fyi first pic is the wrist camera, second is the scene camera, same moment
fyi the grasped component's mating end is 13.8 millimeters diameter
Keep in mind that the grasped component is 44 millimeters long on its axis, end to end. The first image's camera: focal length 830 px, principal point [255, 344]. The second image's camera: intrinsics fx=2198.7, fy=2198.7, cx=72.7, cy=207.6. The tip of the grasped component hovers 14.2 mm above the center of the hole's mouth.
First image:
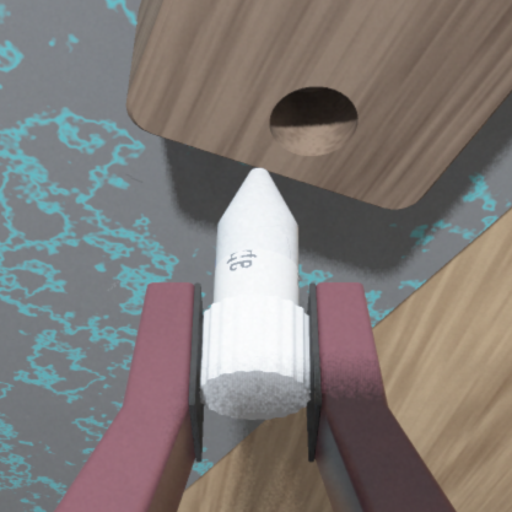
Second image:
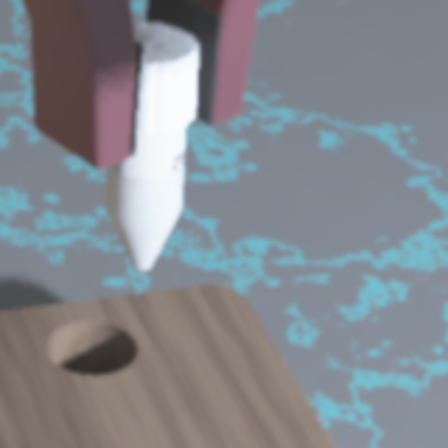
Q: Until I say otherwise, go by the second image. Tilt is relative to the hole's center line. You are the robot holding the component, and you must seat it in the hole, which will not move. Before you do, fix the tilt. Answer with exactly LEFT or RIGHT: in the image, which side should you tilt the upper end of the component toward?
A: RIGHT
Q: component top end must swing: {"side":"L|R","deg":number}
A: {"side":"R","deg":2.5}
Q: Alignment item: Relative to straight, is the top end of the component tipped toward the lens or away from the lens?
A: The top end is tipped 4.3° away from the lens.
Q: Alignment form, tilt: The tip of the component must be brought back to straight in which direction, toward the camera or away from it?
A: The tip must be brought back 4.3° away from the camera.
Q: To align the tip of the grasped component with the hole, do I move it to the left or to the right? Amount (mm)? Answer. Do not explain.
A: left, 7.8 mm
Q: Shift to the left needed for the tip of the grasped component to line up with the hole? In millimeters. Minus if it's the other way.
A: 7.8
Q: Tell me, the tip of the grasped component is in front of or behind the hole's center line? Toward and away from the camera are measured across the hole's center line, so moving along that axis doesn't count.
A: behind
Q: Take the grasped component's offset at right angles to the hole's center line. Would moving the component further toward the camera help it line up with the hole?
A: Yes
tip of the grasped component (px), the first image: [259, 174]
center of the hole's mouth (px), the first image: [313, 122]
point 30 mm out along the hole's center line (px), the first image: [320, 243]
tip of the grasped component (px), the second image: [141, 265]
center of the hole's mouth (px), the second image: [92, 347]
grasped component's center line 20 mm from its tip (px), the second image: [143, 167]
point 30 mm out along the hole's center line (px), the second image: [100, 209]
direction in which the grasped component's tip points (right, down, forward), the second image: [-0.01, 0.88, 0.48]
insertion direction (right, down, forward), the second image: [-0.05, 0.84, 0.54]
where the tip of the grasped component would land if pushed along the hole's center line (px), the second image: [136, 329]
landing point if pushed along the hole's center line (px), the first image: [258, 120]
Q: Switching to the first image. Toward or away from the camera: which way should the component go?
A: Away from the camera
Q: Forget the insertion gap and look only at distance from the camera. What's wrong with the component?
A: Too close to the camera.
